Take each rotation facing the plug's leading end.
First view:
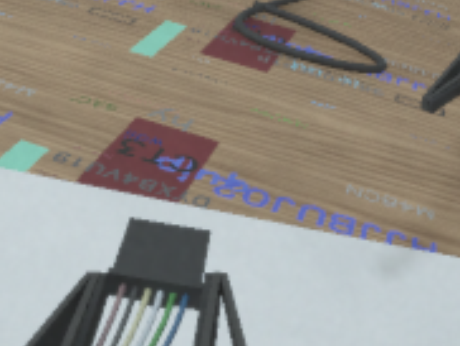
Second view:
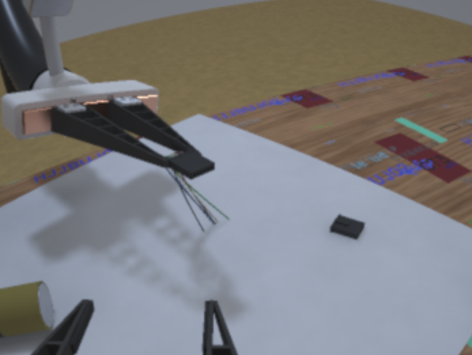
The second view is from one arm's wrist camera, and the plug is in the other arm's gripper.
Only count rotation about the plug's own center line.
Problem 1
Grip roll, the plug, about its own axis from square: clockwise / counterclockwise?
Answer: Counterclockwise
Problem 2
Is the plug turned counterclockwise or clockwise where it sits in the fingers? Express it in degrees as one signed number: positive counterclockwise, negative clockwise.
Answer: +11
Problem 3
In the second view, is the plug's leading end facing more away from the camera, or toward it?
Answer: Toward
